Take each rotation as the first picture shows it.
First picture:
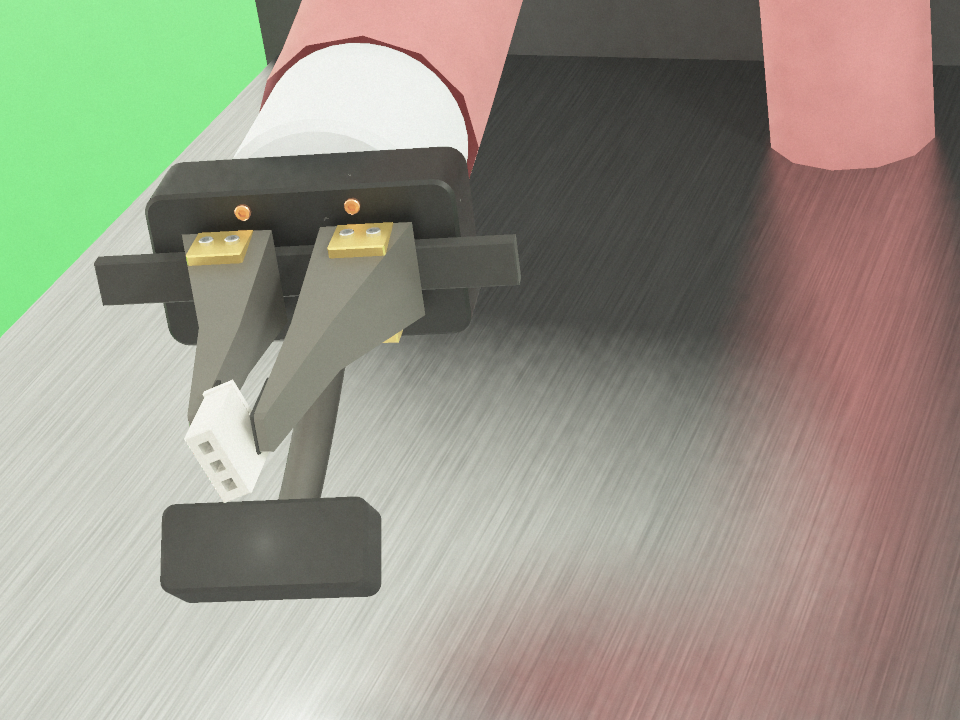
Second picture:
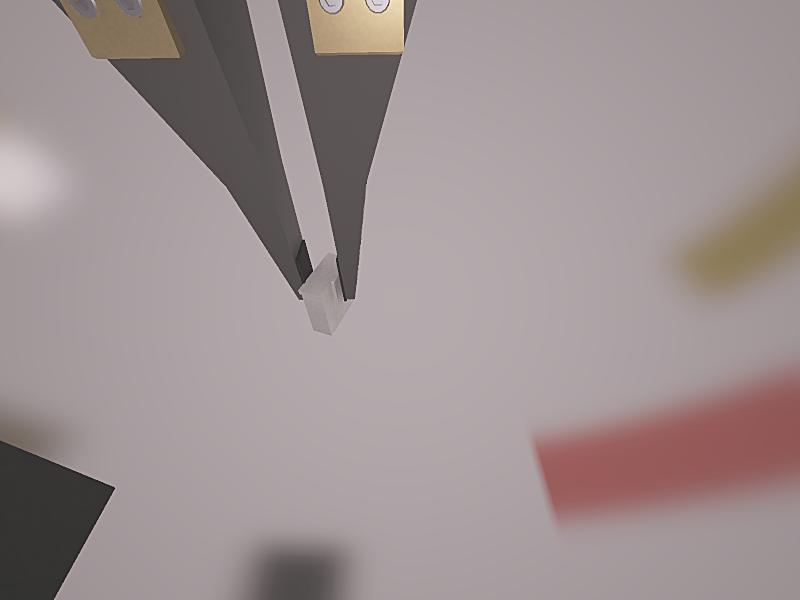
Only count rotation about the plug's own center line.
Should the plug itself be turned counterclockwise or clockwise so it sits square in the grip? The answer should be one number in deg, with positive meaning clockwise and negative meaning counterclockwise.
20

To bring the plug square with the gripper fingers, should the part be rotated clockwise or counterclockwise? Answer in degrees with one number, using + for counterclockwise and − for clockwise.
-20
